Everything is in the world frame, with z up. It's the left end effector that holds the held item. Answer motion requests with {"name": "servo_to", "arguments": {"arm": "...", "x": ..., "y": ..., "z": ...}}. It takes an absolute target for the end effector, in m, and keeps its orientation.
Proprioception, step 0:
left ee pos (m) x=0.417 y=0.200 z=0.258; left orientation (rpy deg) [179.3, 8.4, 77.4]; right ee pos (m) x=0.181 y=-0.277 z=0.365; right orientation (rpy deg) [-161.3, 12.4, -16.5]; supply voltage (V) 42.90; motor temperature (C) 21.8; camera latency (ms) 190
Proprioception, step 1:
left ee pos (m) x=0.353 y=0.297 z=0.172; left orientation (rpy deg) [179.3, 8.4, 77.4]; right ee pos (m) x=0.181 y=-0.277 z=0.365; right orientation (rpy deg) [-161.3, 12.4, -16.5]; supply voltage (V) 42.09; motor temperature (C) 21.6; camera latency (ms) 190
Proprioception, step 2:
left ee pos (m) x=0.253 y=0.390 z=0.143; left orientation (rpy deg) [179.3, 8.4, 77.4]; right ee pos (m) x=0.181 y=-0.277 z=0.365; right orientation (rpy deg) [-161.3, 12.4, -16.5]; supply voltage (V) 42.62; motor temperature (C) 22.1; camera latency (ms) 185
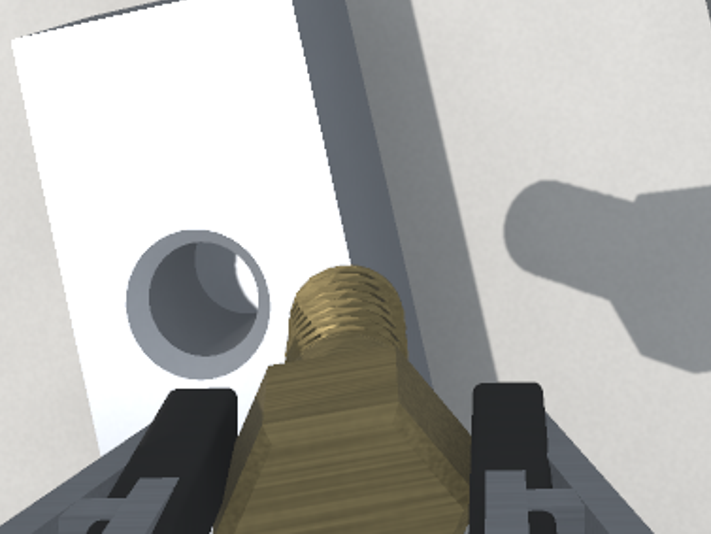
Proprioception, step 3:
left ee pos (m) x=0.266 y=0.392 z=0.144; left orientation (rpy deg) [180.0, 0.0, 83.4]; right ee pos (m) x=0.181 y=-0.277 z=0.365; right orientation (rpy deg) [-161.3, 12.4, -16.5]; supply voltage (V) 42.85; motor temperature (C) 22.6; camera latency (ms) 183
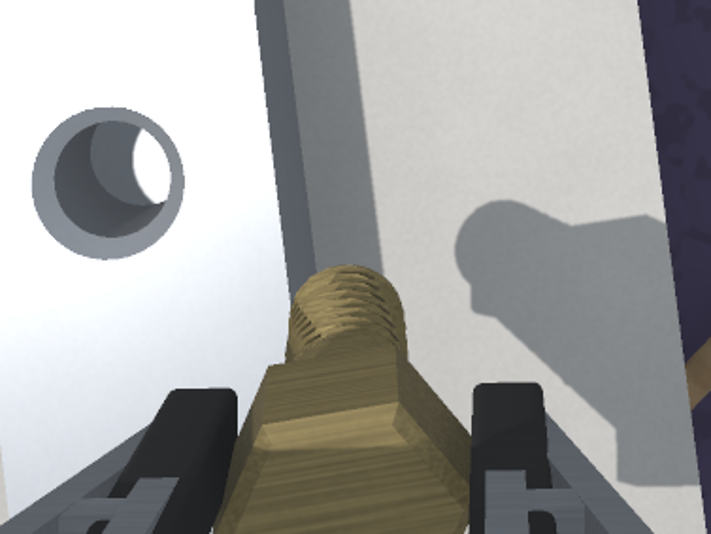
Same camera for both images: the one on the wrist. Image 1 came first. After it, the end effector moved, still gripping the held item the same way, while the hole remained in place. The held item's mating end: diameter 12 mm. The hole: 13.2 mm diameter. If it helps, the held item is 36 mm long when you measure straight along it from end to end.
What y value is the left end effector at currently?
0.392 m
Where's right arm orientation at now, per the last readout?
[-161.3, 12.4, -16.5]
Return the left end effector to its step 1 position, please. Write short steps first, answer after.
Now at x=0.266 y=0.392 z=0.144
Move by x=0.087 y=-0.095 z=0.028
x: 0.266 + 0.087 = 0.353
y: 0.392 - 0.095 = 0.297
z: 0.144 + 0.028 = 0.172
Answer: {"name": "servo_to", "arguments": {"arm": "left", "x": 0.353, "y": 0.297, "z": 0.172}}
